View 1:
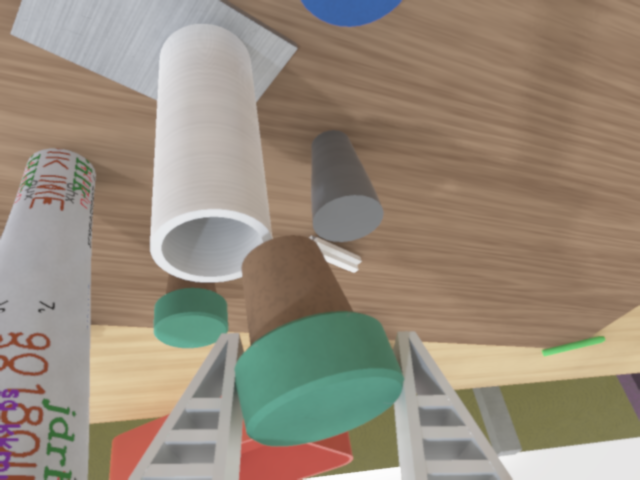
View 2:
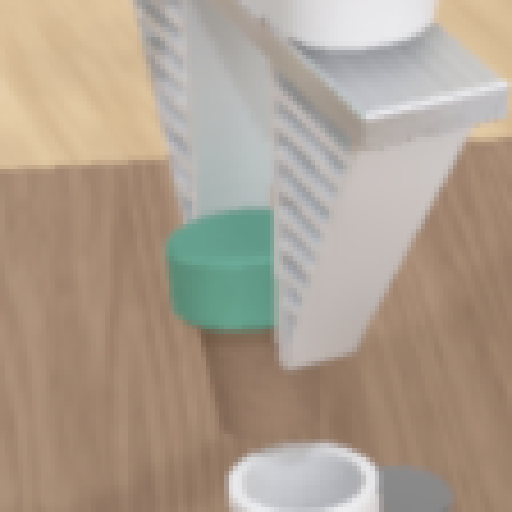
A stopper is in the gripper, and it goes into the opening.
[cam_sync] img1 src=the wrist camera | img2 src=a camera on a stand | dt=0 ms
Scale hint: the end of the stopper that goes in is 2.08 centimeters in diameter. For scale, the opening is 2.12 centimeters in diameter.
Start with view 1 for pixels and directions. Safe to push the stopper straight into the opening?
No. Swing the stopper's tail end 8° to the left, pivoting on its tip. Move the stopper 14.0 mm to the left. Then slide it straight in.
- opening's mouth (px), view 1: (213, 249)
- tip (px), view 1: (281, 261)
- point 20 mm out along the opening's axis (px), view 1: (216, 333)
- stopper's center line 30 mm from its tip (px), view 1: (322, 393)
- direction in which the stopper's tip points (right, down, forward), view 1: [-0.29, -0.77, 0.57]
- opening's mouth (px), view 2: (303, 480)
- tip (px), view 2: (270, 420)
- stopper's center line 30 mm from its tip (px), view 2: (252, 254)
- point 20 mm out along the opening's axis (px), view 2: (299, 376)
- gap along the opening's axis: 4.6 mm
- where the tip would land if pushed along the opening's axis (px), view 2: (271, 443)
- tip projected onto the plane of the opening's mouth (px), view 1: (279, 244)
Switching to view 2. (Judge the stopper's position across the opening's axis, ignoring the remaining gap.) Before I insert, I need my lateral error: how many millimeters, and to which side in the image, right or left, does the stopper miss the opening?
5.1 mm, left
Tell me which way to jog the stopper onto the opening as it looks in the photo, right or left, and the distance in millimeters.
Right, 5.1 millimeters
